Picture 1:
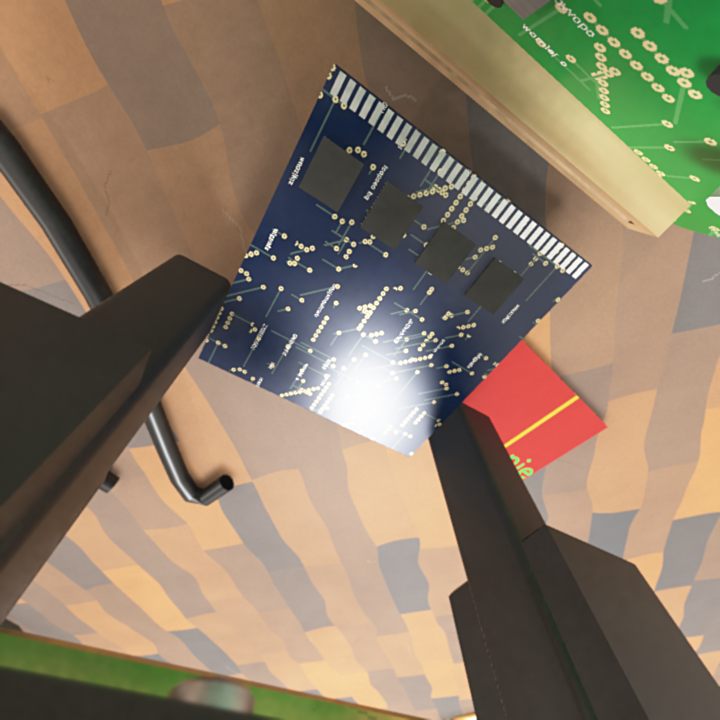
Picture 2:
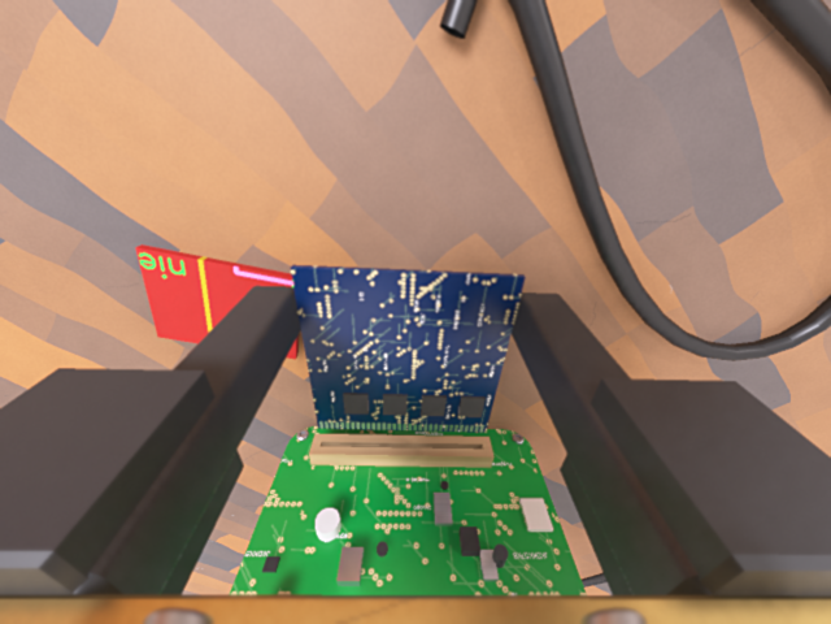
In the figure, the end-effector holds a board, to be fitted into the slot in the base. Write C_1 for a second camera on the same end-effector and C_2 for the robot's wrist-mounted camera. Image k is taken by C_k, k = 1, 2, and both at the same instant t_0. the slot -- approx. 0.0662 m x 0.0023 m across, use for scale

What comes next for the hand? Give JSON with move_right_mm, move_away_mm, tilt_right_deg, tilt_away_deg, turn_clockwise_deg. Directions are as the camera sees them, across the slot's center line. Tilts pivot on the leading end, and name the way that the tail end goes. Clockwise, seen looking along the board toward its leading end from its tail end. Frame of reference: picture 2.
{"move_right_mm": 0.0, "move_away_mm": -0.2, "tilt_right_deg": -1, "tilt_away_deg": 0, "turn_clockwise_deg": 0}
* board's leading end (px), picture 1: (479, 176)
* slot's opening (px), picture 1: (515, 125)
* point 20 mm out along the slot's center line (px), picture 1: (446, 224)
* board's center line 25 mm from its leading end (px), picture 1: (403, 283)
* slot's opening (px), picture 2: (402, 445)
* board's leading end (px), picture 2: (402, 428)
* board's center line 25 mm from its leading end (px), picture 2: (404, 381)
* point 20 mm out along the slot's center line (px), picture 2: (403, 411)
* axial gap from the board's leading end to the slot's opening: 9.8 mm
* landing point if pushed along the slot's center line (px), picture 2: (402, 444)
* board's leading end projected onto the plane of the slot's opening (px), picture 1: (514, 125)
